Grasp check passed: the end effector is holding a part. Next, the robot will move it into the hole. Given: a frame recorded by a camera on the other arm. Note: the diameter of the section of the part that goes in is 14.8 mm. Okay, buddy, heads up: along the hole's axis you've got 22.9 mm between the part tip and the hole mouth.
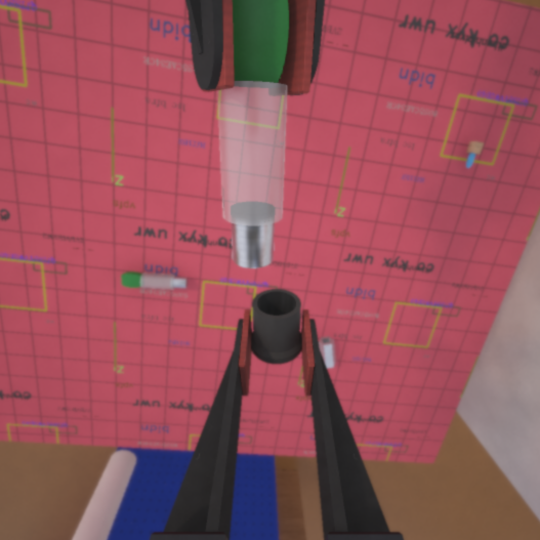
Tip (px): [253, 259]
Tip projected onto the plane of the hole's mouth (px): [255, 310]
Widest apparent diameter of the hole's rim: 39 px
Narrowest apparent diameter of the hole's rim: 24 px
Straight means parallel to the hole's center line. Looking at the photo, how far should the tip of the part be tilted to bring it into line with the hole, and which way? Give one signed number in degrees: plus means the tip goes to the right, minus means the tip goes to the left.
2°
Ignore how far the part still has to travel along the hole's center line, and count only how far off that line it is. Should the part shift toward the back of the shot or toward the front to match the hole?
Toward the back
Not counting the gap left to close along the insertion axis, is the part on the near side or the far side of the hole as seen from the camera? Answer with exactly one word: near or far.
near
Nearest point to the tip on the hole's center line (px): [276, 253]
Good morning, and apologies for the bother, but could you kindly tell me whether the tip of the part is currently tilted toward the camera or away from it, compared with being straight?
Toward
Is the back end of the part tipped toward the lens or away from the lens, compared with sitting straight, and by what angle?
Away from the lens, 2°
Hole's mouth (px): [276, 302]
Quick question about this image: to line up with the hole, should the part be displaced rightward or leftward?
It should be displaced rightward.
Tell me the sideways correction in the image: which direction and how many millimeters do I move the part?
Right, 8.7 mm
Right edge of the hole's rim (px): [296, 302]
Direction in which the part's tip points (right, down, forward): [-0.03, 0.92, 0.40]
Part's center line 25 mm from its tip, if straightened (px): [250, 191]
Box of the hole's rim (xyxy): [257, 291, 296, 315]
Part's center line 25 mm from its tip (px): [252, 190]
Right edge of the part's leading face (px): [272, 259]
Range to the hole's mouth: 12.4 cm
